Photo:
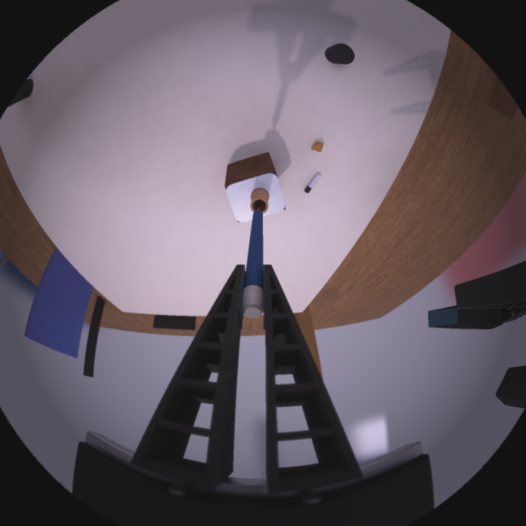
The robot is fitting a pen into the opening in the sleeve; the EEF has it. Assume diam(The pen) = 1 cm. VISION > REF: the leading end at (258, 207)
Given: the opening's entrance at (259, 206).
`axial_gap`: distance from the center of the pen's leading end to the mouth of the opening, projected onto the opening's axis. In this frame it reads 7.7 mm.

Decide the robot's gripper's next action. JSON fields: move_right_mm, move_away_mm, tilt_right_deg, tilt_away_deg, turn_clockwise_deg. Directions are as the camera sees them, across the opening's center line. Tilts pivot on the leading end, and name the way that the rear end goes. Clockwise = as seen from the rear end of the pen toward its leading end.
{"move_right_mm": 0.9, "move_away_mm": 1.2, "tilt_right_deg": 0, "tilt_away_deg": 0, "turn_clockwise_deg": 0}
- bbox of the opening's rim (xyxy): [252, 199, 266, 212]
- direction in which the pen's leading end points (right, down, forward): [0.00, -0.58, 0.81]
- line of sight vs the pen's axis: 19°
